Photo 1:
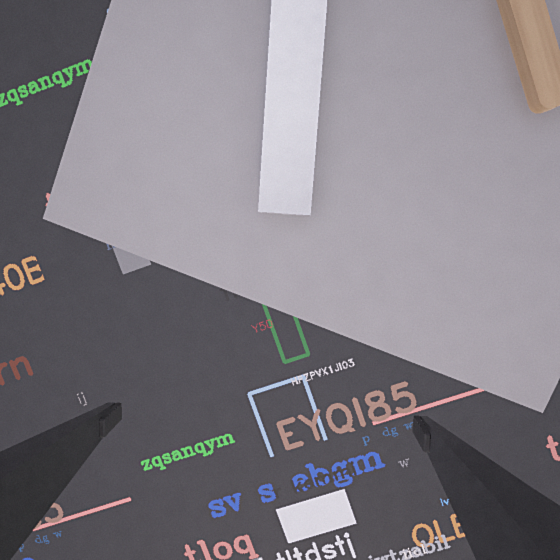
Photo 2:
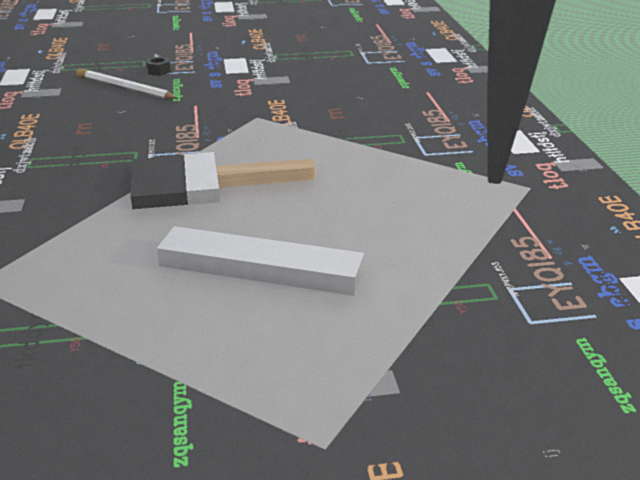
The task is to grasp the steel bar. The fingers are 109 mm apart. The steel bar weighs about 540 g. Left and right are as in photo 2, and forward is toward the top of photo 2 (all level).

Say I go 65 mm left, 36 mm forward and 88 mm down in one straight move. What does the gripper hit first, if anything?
Nothing
